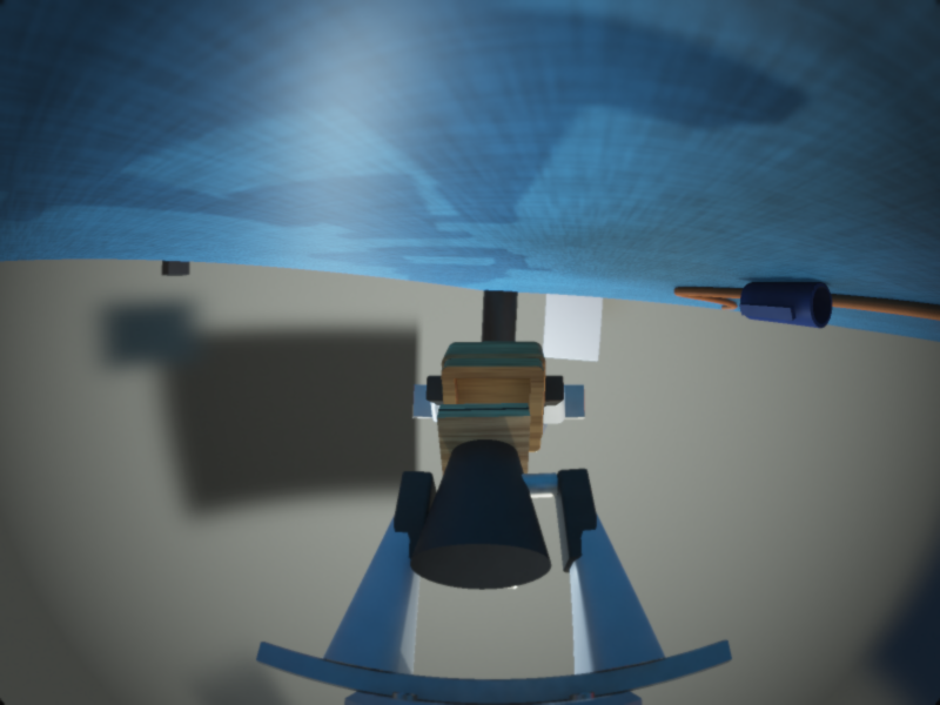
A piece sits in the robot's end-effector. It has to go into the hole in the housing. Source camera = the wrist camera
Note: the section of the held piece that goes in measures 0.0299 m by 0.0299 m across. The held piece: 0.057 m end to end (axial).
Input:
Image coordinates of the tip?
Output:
(485, 438)
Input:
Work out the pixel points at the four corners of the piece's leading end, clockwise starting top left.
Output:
(442, 404), (525, 402), (523, 467), (448, 468)
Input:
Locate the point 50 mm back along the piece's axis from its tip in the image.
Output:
(481, 545)
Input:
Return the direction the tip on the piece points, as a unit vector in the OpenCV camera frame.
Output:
[0.05, -0.34, 0.94]
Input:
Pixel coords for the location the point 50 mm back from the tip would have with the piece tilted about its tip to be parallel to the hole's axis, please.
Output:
(471, 545)
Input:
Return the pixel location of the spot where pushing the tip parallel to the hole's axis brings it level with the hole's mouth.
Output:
(488, 411)
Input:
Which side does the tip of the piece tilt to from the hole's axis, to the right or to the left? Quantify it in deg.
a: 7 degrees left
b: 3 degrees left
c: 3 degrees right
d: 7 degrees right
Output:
b
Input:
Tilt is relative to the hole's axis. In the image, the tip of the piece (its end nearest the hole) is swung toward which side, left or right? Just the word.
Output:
left
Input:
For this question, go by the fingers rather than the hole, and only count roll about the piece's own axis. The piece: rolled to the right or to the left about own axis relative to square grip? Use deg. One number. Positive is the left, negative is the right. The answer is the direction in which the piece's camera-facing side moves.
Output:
0
